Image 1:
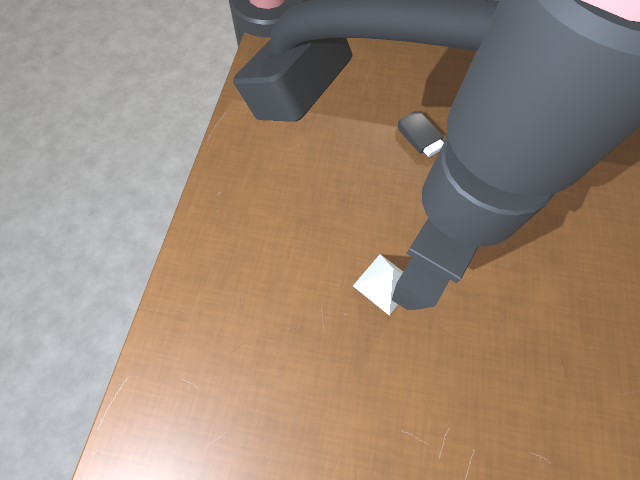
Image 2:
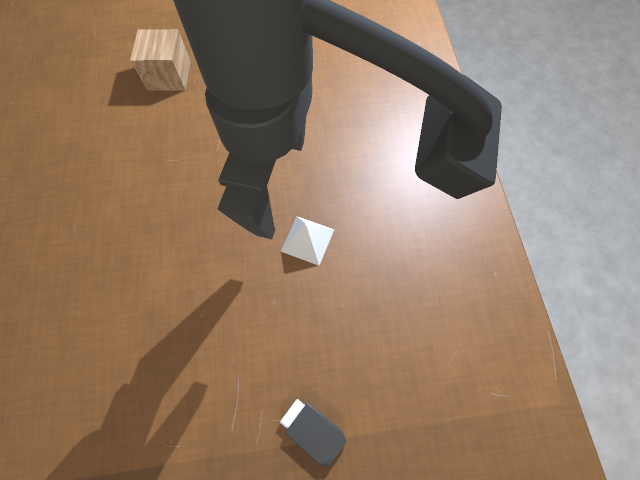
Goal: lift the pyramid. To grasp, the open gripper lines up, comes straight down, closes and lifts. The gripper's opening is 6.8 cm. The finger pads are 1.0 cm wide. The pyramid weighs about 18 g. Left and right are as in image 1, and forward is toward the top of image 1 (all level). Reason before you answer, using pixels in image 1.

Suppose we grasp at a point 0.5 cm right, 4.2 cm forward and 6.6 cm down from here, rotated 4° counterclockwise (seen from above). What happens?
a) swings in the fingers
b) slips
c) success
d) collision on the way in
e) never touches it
Open fingertips: (392, 267) and (425, 203)
Their height above the table: 2.9 cm
Way in: a finger hits the pyramid at (392, 268).
Answer: d
